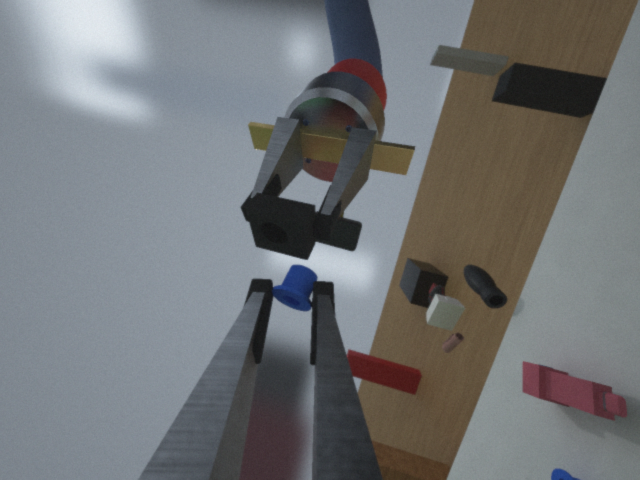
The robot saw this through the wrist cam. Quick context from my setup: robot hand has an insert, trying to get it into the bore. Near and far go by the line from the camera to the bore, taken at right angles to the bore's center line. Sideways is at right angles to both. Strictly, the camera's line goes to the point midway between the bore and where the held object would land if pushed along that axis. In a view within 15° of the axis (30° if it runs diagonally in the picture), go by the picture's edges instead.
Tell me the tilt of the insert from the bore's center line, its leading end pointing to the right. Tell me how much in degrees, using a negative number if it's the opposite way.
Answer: 0

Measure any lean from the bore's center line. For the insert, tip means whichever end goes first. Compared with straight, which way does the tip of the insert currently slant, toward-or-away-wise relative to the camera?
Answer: Toward the camera

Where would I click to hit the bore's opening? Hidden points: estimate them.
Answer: (273, 235)

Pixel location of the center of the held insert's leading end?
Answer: (303, 273)

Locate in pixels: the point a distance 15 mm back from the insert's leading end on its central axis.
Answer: (292, 297)

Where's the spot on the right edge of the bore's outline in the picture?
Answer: (285, 242)

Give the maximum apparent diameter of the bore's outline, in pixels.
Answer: 29 px

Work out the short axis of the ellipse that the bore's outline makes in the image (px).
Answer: 17 px

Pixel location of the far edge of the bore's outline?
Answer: (269, 243)

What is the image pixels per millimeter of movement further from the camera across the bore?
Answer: 1.1

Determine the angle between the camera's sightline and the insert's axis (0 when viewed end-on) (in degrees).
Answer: 64 degrees

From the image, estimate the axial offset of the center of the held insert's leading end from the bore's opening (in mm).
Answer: 12.4 mm

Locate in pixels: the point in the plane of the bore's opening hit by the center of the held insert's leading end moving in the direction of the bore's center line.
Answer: (311, 256)
